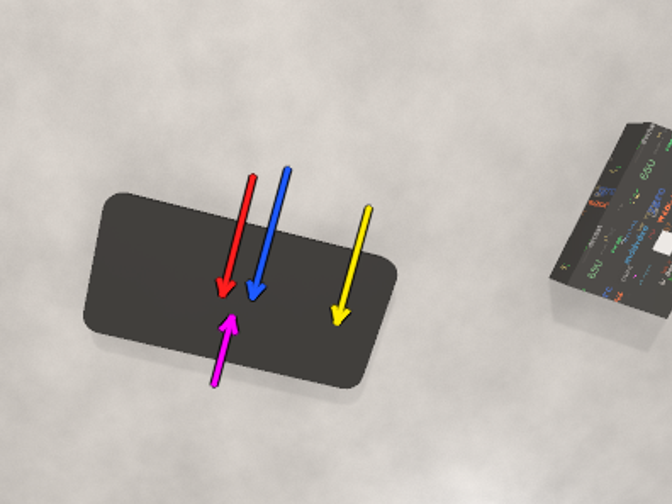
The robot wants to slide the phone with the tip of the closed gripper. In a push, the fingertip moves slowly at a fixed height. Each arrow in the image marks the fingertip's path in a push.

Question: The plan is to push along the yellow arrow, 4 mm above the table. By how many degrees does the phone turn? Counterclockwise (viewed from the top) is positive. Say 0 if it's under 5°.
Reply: -26
